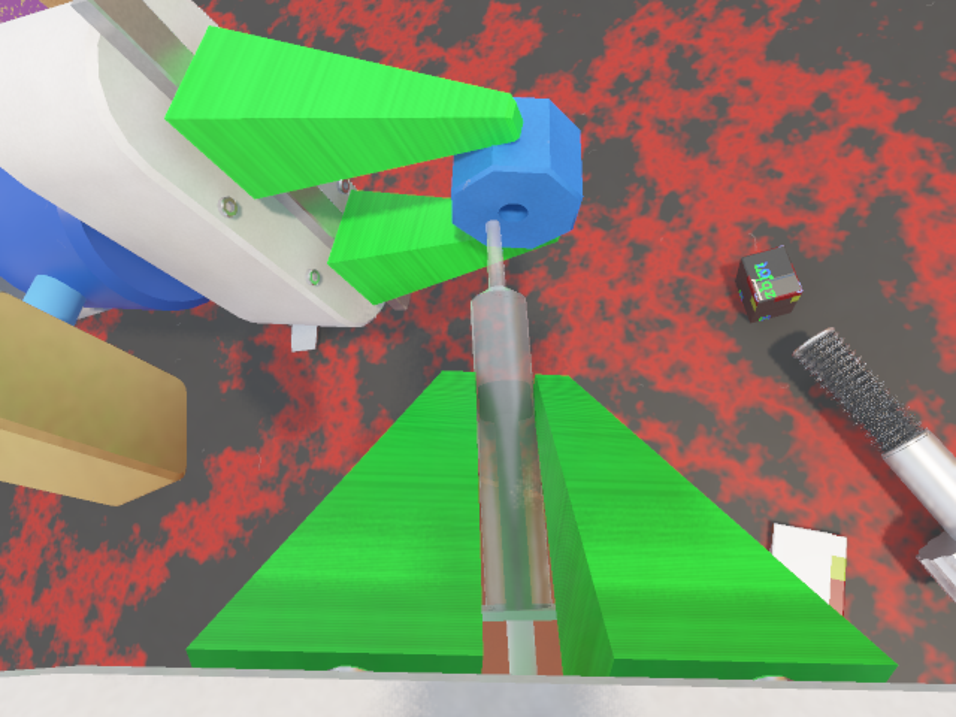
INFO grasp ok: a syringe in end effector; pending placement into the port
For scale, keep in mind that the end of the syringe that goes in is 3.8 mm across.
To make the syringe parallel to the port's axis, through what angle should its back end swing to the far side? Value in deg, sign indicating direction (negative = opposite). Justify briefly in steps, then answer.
If it were straight, the syringe would be seen about 54° from end-on
It's seen about 58° from end-on
Its back end leans 58 - 54 = 4° to the far side, so its tip points to the near side
Answer: -4
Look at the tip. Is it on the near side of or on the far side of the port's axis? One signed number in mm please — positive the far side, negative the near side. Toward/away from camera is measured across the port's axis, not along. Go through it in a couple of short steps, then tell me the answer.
Tip at [493, 223], port at [513, 213]
Gap along the axis ≈ 2.0 mm
Pushed straight in, it lands at [493, 216]
Its miss has a component of 3.7 px to the far side
Scale that way ≈ 2.77 px/mm
Offset = 3.7 / 2.77 = 1.3 mm
Answer: 1.3
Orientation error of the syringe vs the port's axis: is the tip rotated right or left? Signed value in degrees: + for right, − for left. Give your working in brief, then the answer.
Tip at [493, 223]
50 mm back along its center line: [508, 445]
If it were straight, that would be at [486, 441]
The difference has a component of 22.0 px right
At about 5.18 px/mm, that's 22.0 / 5.18 = 4.2 mm
Its back end leans asin(4.2 / 50) = 5° that way, so its tip points left
Answer: -5
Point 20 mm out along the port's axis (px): [512, 291]
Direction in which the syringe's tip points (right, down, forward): [-0.05, -0.94, 0.33]
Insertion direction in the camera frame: [0.04, -0.92, 0.39]
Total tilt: 6°
